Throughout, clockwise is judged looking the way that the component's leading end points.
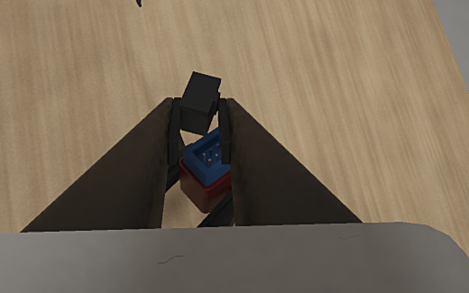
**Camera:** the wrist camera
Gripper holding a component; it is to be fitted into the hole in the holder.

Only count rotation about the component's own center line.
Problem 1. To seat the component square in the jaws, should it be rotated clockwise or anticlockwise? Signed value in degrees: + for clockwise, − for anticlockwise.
-17
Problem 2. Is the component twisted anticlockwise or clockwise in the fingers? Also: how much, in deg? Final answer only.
clockwise, 17°
